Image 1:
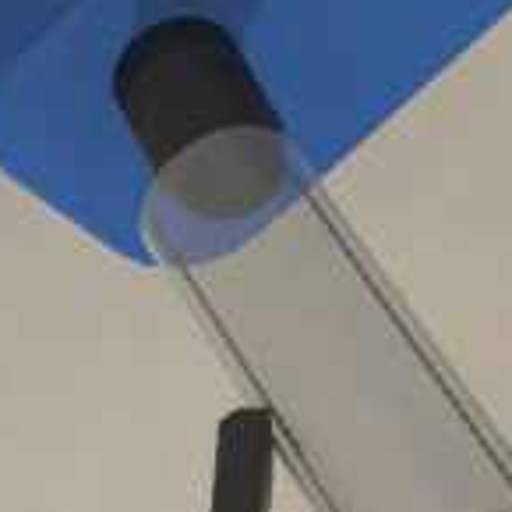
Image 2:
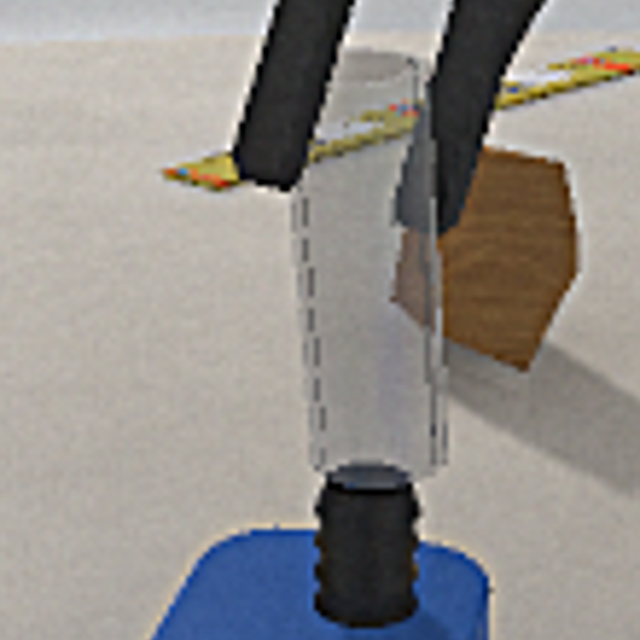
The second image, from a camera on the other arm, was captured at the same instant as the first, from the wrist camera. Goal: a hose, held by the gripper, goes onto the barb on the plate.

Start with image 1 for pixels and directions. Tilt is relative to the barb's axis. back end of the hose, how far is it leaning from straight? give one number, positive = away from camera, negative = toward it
+3.4°

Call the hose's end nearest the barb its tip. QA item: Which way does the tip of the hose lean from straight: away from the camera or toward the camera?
The tip leans 3.4° toward the camera.

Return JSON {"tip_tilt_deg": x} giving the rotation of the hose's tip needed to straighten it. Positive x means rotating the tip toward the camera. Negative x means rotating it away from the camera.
{"tip_tilt_deg": -3.4}

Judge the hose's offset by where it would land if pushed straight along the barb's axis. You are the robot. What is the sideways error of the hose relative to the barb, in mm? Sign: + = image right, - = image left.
-2 mm

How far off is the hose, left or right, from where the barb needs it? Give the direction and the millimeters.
2 mm left

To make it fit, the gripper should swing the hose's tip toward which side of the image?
Right

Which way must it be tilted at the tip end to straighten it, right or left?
right

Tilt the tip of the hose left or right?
Right
